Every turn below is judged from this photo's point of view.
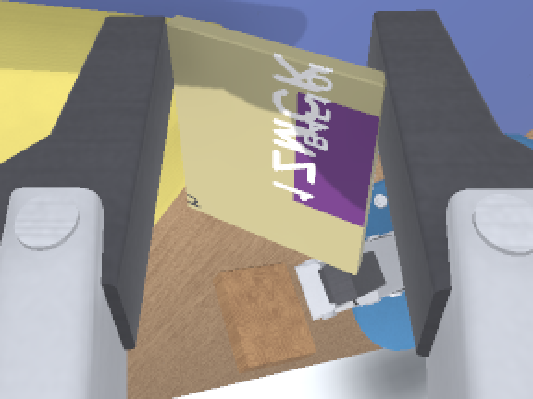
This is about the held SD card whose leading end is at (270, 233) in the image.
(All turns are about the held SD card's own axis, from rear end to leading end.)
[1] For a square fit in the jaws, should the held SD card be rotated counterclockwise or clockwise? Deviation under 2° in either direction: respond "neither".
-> Counterclockwise
